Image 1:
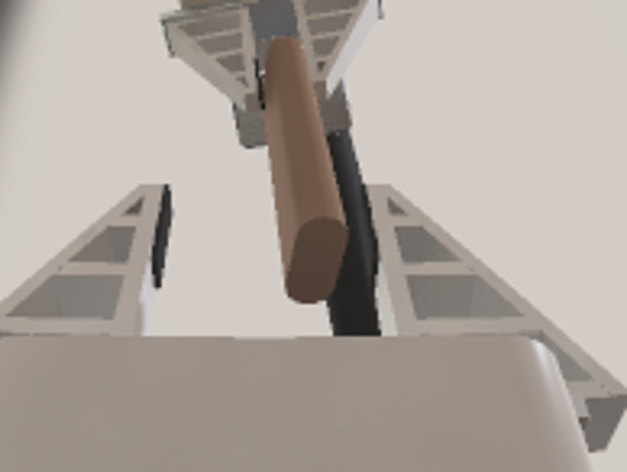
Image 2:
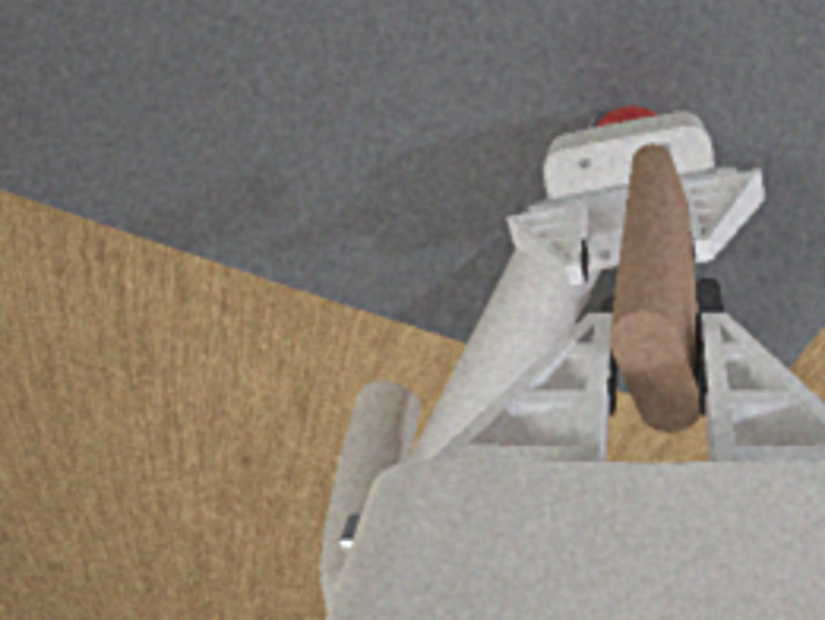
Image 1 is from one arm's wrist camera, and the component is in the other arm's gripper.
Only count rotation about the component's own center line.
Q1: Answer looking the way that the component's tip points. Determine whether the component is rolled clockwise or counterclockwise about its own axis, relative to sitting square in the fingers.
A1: counterclockwise
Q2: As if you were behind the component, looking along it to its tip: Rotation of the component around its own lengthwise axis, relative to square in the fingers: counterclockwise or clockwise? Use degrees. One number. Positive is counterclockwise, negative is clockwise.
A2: 18
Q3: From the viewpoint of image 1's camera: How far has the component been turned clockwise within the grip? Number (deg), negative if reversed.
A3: 18
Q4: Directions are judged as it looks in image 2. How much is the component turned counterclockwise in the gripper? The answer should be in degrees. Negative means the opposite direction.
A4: 18
